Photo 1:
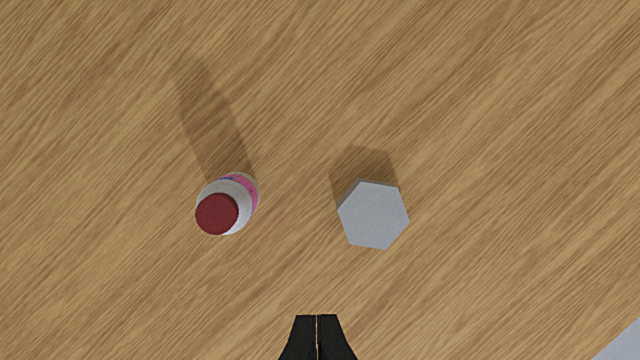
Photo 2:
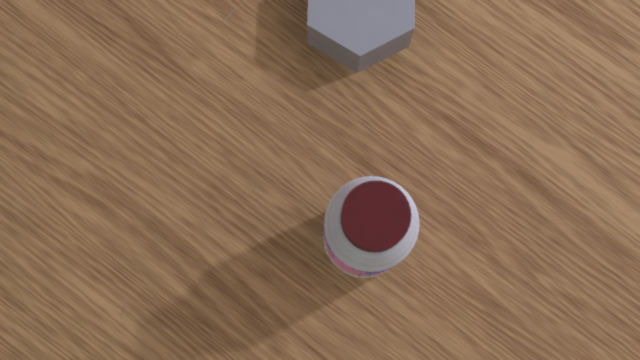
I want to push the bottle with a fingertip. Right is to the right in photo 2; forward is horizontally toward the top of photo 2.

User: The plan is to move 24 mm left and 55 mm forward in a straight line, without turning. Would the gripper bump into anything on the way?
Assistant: No.
